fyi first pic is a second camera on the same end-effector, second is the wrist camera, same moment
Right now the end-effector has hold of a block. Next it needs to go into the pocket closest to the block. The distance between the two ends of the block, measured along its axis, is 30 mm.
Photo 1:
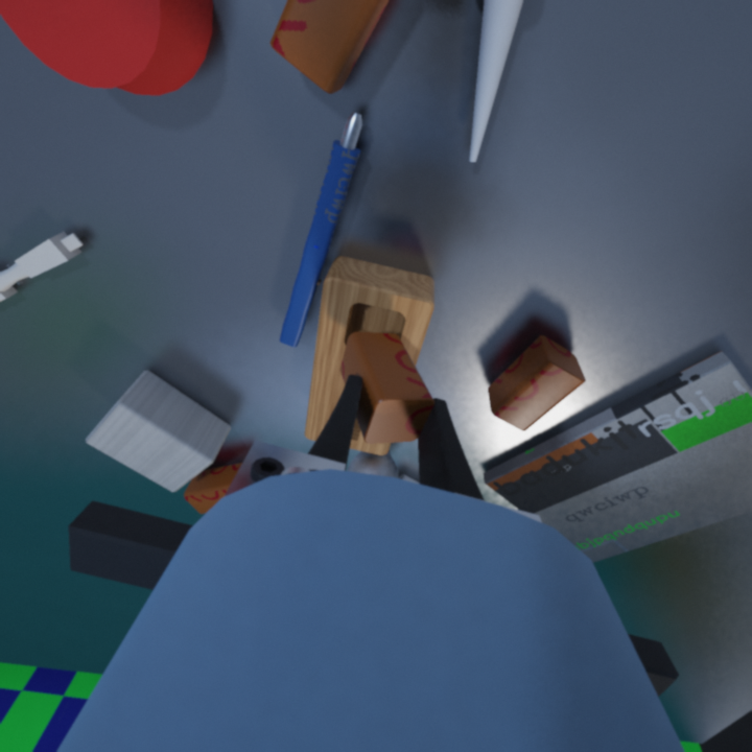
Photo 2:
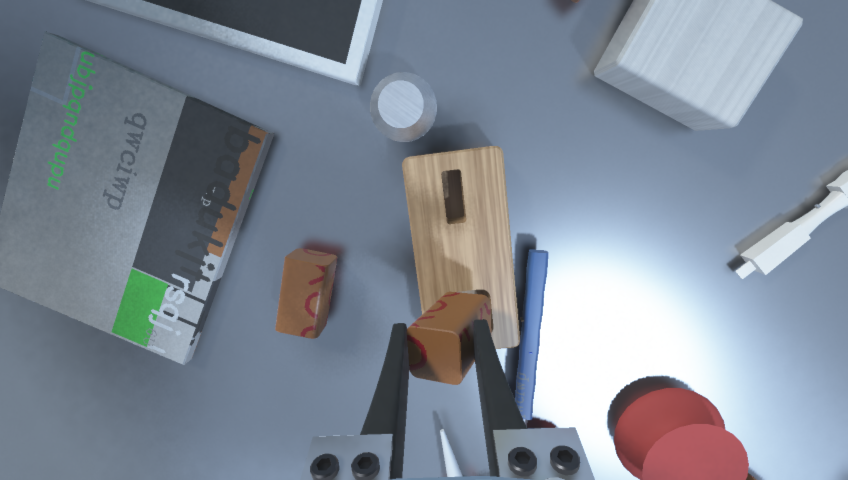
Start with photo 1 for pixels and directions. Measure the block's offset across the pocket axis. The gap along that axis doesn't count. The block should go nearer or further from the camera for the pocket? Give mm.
Nearer, 3.1 mm.

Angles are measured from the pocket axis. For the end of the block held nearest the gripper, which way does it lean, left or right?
right

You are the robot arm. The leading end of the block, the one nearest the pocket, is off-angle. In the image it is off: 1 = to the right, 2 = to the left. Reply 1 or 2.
2

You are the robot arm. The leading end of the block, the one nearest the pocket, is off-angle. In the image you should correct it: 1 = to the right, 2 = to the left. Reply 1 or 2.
1

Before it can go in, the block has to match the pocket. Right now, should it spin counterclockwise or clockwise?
counterclockwise

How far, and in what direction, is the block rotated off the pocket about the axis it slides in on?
4 degrees clockwise

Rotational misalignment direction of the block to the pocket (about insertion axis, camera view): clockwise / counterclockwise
clockwise
